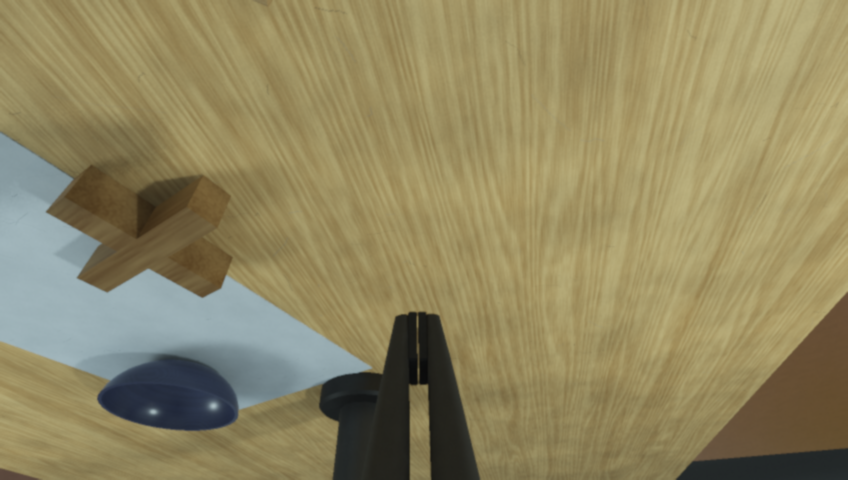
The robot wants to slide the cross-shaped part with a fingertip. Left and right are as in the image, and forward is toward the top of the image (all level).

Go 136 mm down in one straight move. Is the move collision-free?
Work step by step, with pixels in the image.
Path of the gripper's tip: [417, 325] to [413, 89]
Height above the table: 120 mm to -16 mm
After 121 mm, a finger hits the table at [417, 91].
Answer: No
